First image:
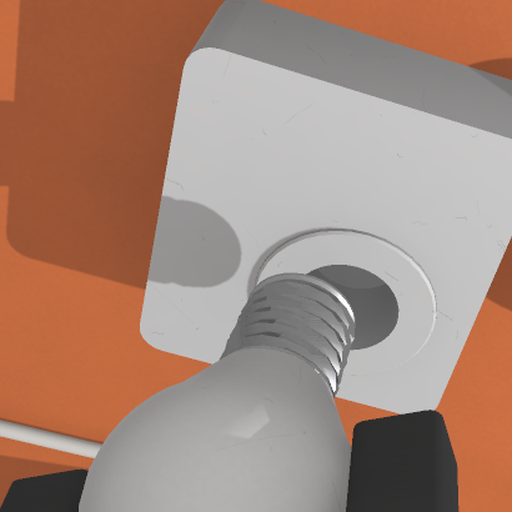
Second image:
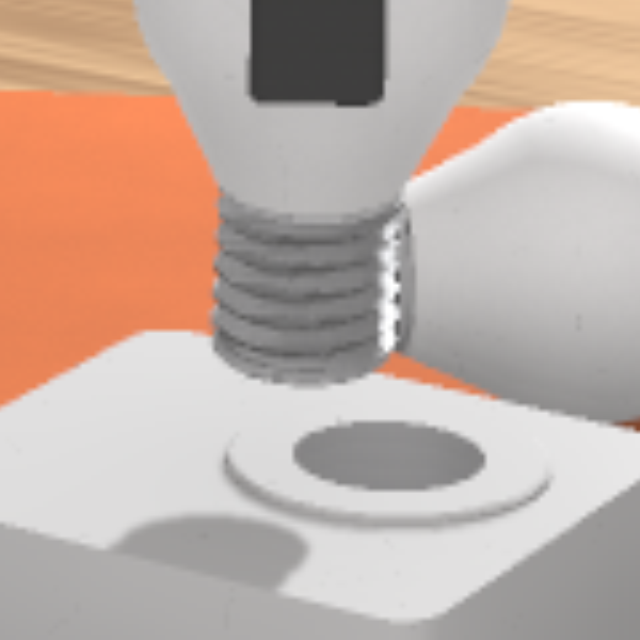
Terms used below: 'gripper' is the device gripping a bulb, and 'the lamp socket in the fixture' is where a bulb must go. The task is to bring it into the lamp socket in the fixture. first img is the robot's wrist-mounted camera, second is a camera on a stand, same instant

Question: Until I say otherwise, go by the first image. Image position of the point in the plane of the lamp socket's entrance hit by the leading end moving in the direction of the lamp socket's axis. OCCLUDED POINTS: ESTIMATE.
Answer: (314,270)
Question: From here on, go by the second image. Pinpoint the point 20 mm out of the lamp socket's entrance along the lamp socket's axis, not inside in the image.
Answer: (397,250)
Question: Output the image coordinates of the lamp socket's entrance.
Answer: (388,455)
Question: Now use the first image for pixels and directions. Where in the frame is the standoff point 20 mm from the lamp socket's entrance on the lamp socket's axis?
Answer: (325,393)
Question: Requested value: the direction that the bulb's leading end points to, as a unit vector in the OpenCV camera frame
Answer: [0.13, -0.61, 0.78]
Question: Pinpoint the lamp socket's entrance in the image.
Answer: (344,308)
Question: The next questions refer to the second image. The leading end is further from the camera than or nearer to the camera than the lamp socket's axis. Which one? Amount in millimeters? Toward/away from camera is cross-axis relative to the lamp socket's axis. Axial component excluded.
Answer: Nearer, 2.8 mm
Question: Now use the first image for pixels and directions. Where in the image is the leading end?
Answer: (302,314)
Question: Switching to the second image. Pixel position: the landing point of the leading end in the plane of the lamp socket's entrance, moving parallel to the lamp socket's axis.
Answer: (297,463)
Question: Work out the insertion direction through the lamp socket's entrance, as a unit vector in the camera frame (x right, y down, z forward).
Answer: [0.01, 0.93, 0.38]
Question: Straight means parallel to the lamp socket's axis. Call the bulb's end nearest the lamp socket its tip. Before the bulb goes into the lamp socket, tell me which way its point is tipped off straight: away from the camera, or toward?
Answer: Away
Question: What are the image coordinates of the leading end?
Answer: (301,350)
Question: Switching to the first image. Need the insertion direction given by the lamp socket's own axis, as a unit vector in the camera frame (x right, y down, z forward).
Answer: [0.06, -0.59, 0.81]
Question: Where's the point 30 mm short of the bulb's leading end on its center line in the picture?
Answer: (244,468)
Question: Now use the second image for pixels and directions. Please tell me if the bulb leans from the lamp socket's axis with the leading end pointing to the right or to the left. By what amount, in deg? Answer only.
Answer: Left, 1°
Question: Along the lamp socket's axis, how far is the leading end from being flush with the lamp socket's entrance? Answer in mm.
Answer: 11.1 mm
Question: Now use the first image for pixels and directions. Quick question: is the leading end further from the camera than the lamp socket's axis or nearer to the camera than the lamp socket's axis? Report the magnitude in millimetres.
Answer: Nearer, 6.3 mm
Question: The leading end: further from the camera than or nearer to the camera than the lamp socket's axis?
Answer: Nearer
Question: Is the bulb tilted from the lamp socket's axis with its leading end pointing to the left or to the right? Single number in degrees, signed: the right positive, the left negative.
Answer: 4
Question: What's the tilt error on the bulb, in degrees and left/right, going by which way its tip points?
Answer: 4° right
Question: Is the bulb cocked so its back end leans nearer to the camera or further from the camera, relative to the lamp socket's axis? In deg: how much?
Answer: Further, 3°
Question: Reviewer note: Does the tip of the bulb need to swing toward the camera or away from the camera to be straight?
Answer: The tip needs to swing 3° away from the camera.
